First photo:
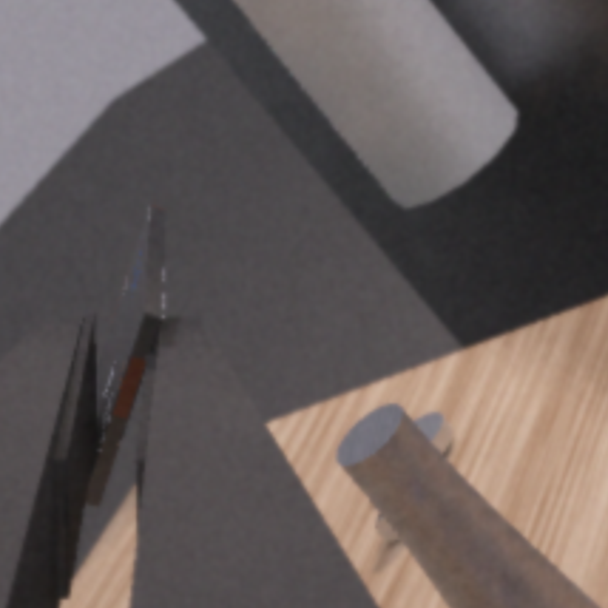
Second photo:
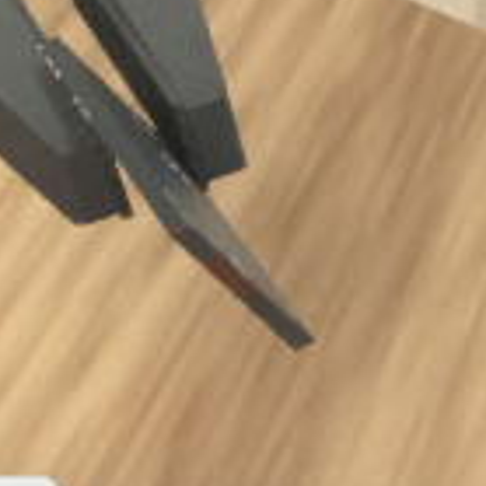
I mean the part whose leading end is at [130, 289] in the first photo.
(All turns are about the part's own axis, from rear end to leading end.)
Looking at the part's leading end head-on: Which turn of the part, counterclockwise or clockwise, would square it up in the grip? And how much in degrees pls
Clockwise, 18 deg

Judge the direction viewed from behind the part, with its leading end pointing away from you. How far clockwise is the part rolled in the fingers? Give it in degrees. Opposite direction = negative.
18

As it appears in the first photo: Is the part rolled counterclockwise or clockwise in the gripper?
Clockwise

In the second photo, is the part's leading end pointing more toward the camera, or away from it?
Toward
